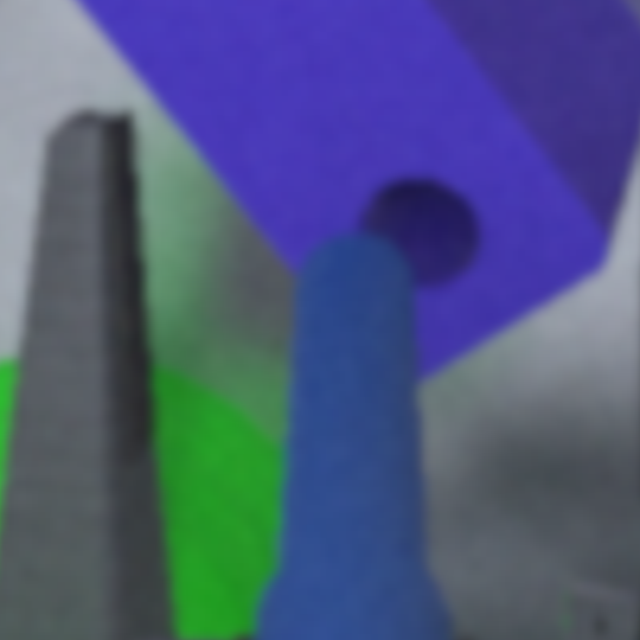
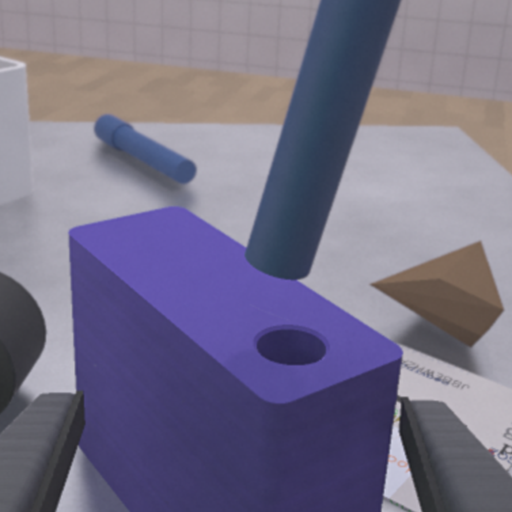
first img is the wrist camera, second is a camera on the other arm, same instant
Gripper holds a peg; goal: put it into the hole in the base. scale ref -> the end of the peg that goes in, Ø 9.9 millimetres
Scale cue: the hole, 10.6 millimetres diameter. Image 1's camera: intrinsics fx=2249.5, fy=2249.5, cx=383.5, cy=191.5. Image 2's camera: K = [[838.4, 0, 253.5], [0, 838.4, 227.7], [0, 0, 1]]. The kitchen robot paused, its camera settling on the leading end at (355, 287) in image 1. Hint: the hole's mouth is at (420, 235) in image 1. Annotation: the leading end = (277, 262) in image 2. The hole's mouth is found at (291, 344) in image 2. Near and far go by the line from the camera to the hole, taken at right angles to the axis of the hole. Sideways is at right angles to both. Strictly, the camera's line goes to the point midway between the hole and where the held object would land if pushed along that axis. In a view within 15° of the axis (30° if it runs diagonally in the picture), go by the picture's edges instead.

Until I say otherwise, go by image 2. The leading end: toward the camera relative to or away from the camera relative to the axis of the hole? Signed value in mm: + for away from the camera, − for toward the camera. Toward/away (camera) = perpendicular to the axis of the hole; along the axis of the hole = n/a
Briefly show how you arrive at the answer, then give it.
Image 2: leading end at (277, 262), hole at (291, 344)
Image 1: leading end at (355, 287), hole at (420, 235)
Let g be the gap along the axis, d the offset away from image 2's camera, and s the offset to the right in image 2
s ≈ -2.9 mm
In image 2 it looks 11.6 mm out along the axis: 0.85 g + 0.52 d + 0.01 s = 11.6
In image 1 it looks 6.3 mm out along the axis: 0.44 g - 0.83 d - 0.35 s = 6.3
Solving: g = 13.3 mm, d = 0.7 mm
So: 0.7
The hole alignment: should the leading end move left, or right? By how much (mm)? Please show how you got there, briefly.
Leading end at (277, 262), hole at (291, 344)
Gap along the axis ≈ 13.2 mm
Pushed straight in, it lands at (272, 340)
Its miss has a component of 19.2 px left
Scale that way ≈ 6.61 px/mm
Offset = 19.2 / 6.61 = 2.9 mm
So: Right, 2.9 mm
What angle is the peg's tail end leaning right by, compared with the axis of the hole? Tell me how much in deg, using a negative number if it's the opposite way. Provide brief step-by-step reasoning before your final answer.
Leading end at (277, 262)
30 mm back along its center line: (339, 65)
If it were straight, that would be at (290, 57)
The difference has a component of 50.1 px right
At about 7.63 px/mm, that's 50.1 / 7.63 = 6.6 mm
Its tail end leans asin(6.6 / 30) = 13° that way, so its leading end points left
So: 13
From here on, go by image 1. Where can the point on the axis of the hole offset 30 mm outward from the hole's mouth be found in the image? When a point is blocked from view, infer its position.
(343, 390)
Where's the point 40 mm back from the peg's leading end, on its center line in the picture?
(353, 539)
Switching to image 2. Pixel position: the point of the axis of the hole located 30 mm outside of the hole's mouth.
(305, 155)
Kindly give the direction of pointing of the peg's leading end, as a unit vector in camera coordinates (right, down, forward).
[-0.26, 0.88, 0.40]
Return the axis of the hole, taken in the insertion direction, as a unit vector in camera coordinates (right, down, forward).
[-0.05, 0.91, 0.40]
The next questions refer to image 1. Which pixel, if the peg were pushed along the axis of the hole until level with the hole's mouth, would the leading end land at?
(388, 225)
